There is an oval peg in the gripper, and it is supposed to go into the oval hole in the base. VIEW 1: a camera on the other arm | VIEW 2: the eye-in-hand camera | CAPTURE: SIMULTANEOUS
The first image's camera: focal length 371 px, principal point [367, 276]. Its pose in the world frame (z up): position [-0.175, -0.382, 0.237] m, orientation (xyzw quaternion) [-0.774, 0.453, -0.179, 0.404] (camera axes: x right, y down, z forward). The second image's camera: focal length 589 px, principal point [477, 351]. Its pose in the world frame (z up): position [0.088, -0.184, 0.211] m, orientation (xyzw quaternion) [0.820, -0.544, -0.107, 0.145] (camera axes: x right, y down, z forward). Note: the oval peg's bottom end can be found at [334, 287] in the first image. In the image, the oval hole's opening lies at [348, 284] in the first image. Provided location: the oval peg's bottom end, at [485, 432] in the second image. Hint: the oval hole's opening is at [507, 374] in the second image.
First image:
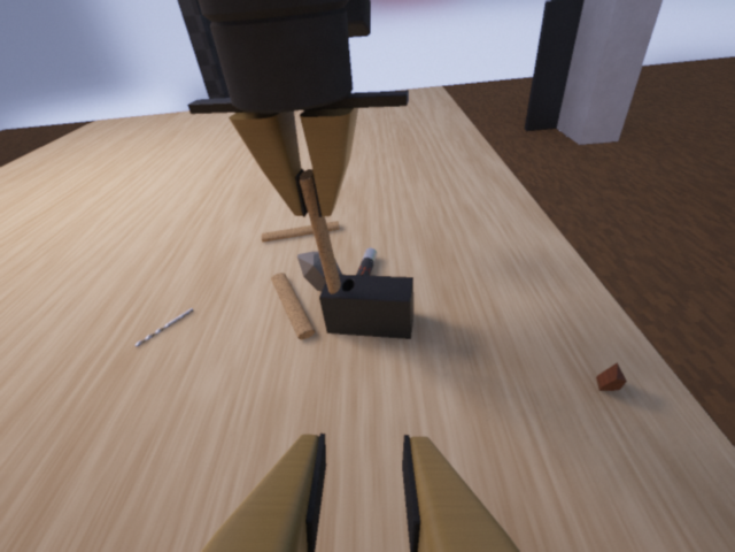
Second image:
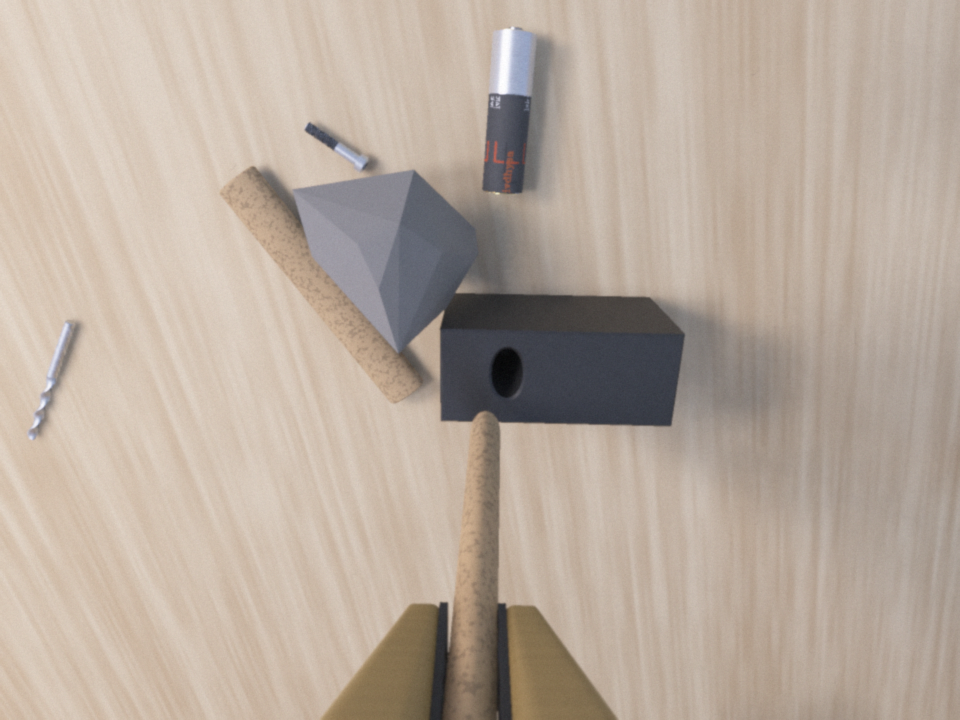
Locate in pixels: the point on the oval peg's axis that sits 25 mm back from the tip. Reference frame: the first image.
[329, 264]
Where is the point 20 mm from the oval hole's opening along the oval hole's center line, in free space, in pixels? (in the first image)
[345, 266]
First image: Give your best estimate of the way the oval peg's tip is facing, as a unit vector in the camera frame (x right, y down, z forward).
[0.12, 0.74, 0.66]
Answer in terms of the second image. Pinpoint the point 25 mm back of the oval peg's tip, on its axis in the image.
[482, 481]
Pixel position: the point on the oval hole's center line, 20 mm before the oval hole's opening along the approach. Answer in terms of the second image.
[509, 401]
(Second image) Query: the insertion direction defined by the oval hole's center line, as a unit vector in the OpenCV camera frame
[0.02, -0.35, 0.93]
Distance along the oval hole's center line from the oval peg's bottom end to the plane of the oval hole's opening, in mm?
10.0 mm
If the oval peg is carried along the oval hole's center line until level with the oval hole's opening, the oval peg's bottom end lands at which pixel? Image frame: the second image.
[485, 418]
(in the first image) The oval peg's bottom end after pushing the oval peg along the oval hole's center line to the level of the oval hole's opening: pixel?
[336, 296]
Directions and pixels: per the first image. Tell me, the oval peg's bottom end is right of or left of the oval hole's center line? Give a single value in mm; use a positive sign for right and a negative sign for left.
-11.6
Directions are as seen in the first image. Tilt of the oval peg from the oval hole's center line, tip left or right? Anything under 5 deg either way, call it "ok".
ok
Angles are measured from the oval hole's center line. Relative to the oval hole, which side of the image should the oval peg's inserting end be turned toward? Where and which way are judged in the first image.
Left
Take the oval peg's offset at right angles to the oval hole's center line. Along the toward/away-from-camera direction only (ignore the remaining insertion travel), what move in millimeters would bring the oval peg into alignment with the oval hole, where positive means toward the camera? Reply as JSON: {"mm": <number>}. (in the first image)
{"mm": -13.1}
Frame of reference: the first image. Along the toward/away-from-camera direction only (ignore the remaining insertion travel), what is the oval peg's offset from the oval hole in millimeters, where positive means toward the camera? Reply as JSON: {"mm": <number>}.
{"mm": 13.1}
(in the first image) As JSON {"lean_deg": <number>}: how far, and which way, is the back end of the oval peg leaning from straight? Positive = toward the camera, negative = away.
{"lean_deg": 3}
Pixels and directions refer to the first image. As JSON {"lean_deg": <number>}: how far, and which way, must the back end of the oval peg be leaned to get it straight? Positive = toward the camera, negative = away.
{"lean_deg": -3}
